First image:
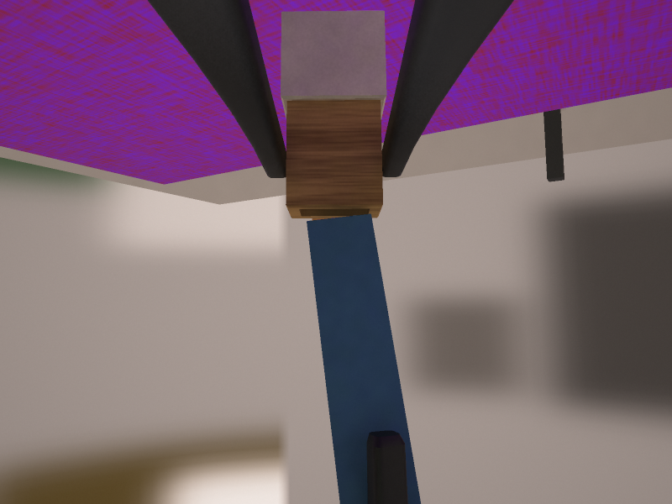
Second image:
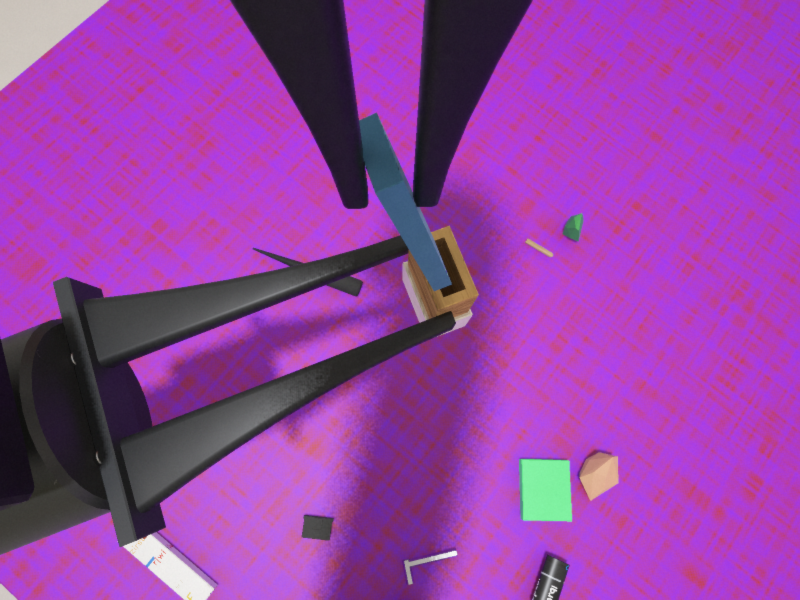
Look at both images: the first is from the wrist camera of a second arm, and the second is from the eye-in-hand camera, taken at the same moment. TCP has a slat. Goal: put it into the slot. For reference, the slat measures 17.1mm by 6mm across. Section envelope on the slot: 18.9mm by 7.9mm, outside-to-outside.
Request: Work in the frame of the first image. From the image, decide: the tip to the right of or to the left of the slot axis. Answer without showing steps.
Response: Right
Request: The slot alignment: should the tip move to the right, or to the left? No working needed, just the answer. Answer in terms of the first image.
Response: Left
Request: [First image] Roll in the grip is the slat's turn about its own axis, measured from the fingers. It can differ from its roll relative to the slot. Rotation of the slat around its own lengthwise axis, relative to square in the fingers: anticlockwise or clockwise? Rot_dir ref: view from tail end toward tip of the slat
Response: Anticlockwise
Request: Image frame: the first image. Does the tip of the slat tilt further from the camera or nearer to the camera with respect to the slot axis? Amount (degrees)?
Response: Further, 11°
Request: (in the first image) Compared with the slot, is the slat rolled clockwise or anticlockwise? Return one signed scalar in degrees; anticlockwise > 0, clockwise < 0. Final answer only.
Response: -1
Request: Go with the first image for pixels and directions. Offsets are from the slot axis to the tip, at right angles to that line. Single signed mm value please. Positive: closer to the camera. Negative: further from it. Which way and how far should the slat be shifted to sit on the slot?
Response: -3
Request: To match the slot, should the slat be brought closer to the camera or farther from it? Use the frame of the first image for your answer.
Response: Farther
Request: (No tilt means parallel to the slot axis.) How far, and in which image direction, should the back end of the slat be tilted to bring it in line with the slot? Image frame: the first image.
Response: 7° to the left
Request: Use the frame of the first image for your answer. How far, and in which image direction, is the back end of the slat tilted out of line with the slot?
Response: 7° to the right
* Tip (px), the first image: x=338, y=221
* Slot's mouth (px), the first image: x=334, y=212
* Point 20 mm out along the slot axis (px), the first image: x=335, y=284
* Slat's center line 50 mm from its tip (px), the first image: x=367, y=418
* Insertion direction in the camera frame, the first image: [-0.01, -0.99, 0.15]
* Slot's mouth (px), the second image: x=443, y=266
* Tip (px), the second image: x=433, y=264
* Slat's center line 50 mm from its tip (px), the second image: x=399, y=197
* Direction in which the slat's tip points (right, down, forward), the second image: [0.22, 0.25, 0.94]
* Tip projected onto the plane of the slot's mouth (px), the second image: x=433, y=267
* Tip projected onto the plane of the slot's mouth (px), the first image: x=338, y=209
